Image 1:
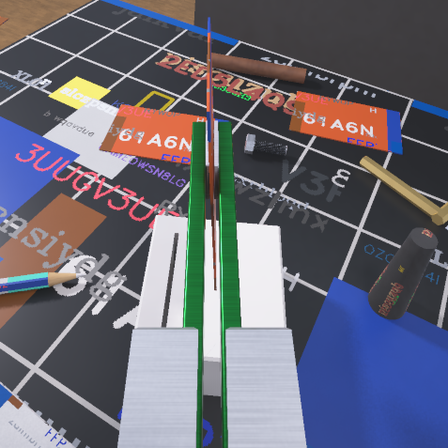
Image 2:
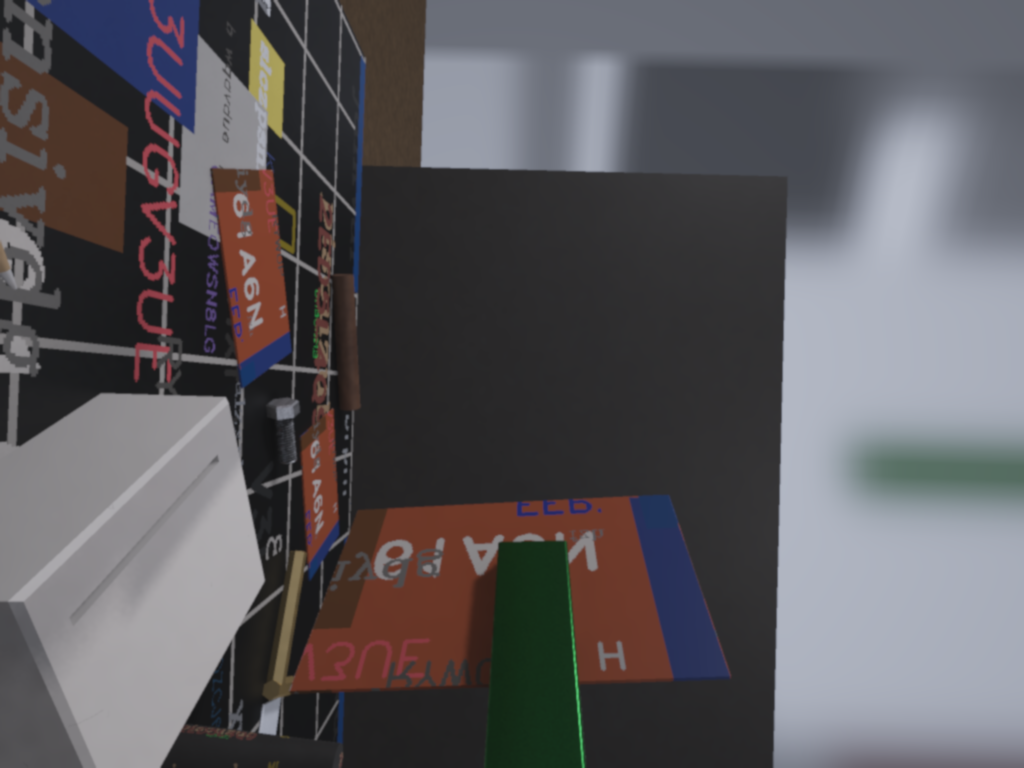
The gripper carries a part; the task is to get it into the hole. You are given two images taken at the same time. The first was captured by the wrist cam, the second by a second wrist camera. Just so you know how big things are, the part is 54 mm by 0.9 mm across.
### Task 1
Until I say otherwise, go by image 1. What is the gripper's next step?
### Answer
Tilt the part's rear end 5.8 degrees to the right, pivoting on its tip. Turn it 3.3 degrees clockwise, as seen from its rear end. Shift the part 18 mm to the left and 1 mm nearer to the camera. Then guide it straight in.
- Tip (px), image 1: (215, 233)
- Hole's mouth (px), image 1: (170, 280)
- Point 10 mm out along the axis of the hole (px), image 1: (170, 268)
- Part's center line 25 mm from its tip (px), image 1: (213, 193)
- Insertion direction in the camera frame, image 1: [-0.07, 0.76, 0.65]
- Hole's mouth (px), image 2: (158, 524)
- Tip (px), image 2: (329, 586)
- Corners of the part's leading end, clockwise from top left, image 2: (356, 513), (356, 515), (292, 687), (290, 684)
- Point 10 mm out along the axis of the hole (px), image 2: (203, 525)
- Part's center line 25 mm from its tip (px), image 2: (432, 581)
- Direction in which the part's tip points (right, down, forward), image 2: [-1.00, 0.06, 0.05]
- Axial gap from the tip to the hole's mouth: 36 mm
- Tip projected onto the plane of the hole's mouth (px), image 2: (180, 581)
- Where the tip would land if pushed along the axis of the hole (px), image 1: (209, 280)
